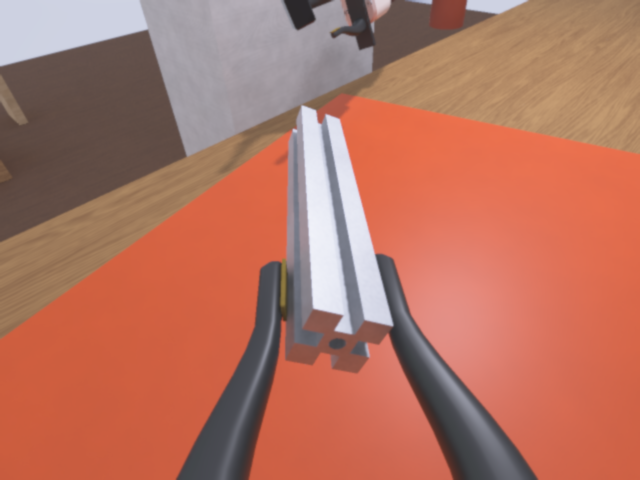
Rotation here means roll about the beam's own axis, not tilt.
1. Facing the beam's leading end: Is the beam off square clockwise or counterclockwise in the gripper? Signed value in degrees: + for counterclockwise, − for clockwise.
+24
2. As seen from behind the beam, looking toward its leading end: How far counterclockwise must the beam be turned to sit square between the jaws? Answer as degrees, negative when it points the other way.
+24
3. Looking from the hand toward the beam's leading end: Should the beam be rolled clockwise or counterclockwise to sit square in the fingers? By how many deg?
24 degrees counterclockwise
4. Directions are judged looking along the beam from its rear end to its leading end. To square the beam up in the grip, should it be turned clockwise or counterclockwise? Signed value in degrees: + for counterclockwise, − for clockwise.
+24
